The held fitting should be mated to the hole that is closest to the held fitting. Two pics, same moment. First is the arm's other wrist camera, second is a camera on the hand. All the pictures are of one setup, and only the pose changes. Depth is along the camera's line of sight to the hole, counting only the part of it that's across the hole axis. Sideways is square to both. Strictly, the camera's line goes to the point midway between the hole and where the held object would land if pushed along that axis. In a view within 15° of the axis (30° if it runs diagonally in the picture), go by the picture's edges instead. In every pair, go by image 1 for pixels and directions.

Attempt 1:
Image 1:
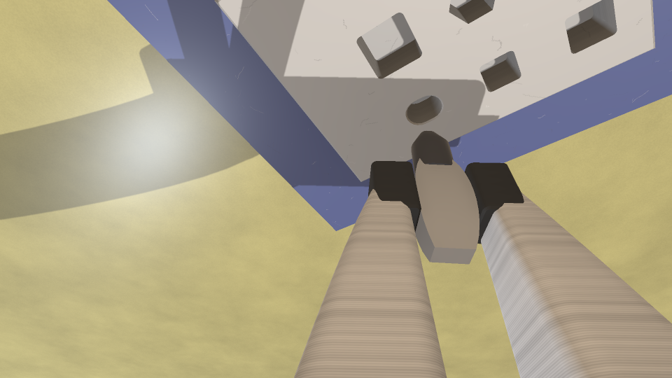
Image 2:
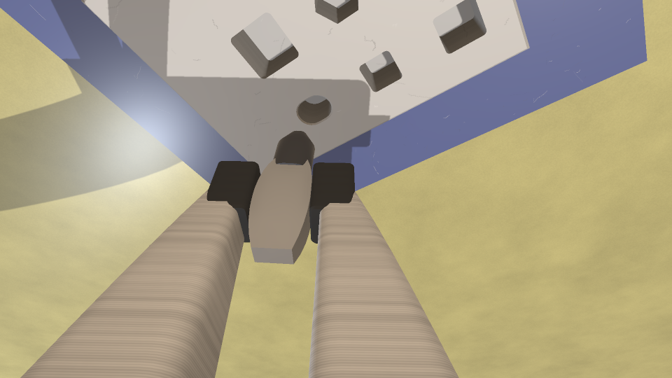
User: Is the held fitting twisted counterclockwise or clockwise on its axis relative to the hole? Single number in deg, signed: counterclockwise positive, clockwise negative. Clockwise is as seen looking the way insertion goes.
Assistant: -34

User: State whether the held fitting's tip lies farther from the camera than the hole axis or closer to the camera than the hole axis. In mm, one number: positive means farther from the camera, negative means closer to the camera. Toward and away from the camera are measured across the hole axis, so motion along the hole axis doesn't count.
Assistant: -4.8

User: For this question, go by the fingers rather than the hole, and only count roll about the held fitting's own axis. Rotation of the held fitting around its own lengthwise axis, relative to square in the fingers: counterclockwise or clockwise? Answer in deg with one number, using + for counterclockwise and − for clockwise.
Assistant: 0

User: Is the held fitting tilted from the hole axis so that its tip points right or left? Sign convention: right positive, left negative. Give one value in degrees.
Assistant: 2
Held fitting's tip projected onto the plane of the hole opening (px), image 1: x=417, y=99

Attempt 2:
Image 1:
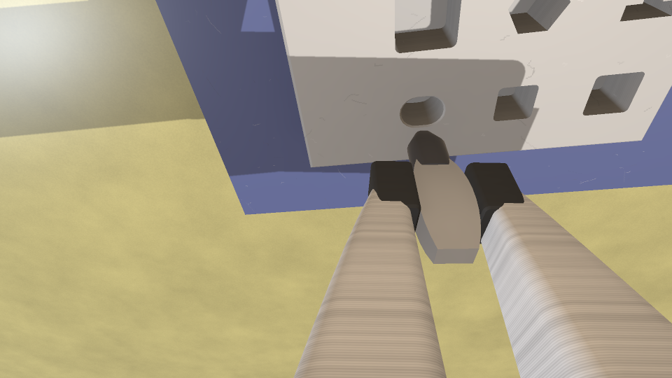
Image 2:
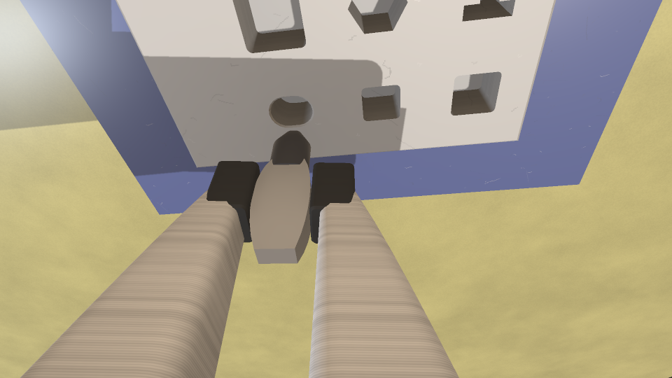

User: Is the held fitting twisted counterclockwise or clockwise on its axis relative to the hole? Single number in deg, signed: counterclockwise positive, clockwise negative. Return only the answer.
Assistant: -5

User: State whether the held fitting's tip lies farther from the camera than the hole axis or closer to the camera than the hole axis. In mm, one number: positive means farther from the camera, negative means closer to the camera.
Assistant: 5.5

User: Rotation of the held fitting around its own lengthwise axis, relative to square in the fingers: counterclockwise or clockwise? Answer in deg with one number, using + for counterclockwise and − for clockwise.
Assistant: 2
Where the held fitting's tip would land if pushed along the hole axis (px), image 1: x=421, y=129

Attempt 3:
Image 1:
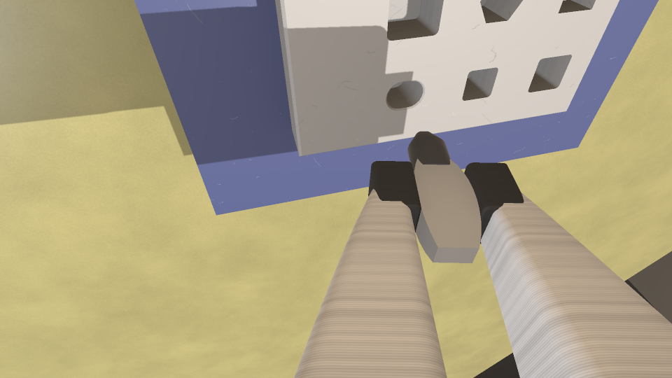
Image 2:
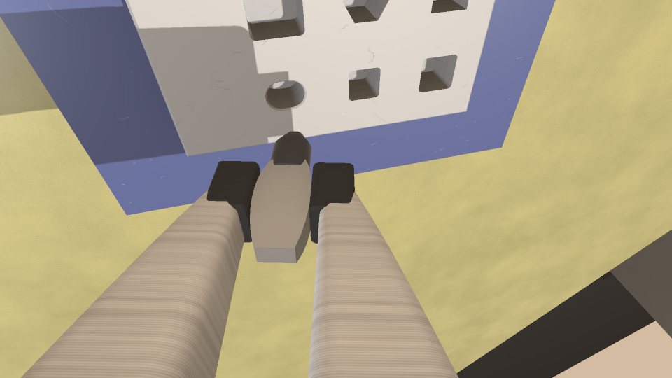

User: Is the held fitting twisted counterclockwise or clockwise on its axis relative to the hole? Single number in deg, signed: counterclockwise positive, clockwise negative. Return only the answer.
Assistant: -2

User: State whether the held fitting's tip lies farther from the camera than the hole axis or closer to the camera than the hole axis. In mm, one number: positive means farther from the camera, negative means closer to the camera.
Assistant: 3.4

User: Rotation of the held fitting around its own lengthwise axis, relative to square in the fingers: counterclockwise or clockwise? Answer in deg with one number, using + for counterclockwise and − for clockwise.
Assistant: 0

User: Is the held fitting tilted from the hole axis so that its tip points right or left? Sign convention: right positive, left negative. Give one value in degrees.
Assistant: 12
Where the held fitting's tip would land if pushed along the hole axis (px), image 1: x=403, y=108

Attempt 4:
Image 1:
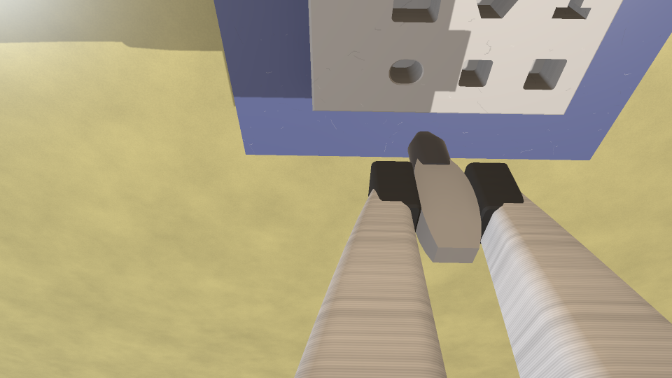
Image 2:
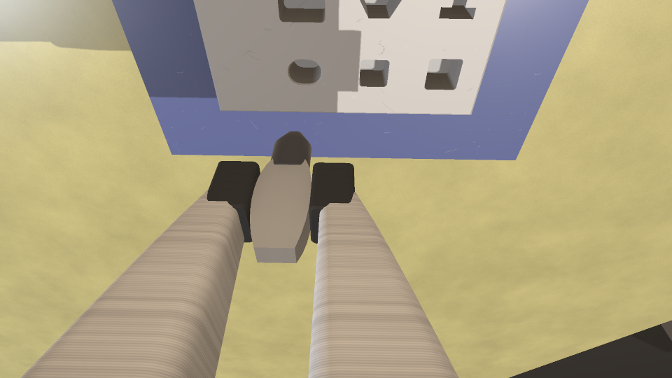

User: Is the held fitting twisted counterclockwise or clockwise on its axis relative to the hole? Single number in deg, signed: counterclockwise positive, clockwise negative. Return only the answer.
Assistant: 0

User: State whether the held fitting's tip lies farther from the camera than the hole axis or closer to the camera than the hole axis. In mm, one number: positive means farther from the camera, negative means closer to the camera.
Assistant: 0.0

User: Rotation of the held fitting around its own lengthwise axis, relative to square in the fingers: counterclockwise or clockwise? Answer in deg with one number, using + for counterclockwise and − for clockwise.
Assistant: 0

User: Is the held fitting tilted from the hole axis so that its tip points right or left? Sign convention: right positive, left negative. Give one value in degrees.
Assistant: 0
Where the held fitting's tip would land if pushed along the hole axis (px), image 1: x=406, y=72

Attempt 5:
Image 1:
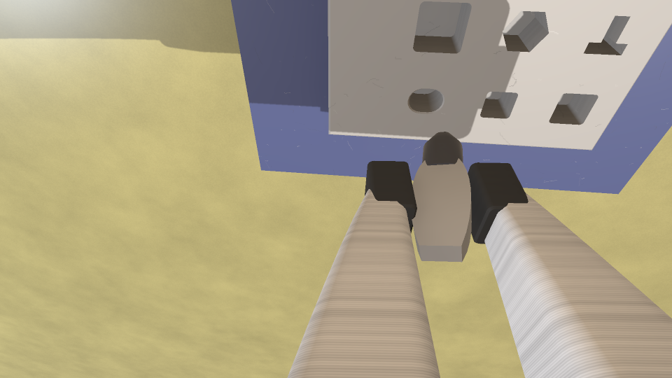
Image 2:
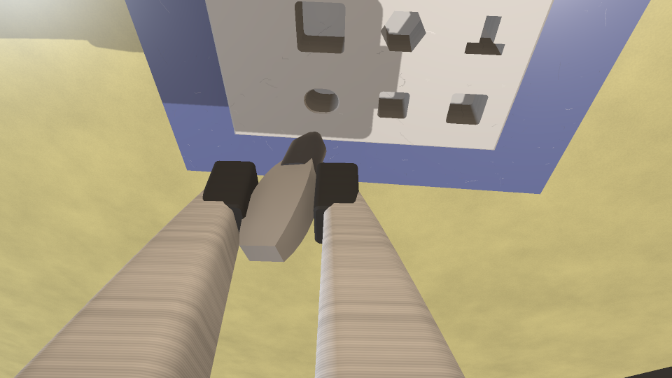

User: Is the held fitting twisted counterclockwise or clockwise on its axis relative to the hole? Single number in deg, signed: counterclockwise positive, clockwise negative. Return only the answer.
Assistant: 15

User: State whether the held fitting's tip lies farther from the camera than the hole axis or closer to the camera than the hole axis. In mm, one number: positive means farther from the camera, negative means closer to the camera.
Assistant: -4.8

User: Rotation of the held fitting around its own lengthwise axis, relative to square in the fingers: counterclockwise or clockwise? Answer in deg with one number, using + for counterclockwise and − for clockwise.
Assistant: 15

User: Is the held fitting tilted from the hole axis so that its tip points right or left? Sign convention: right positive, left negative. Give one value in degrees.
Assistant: 7
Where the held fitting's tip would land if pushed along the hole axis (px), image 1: x=432, y=87
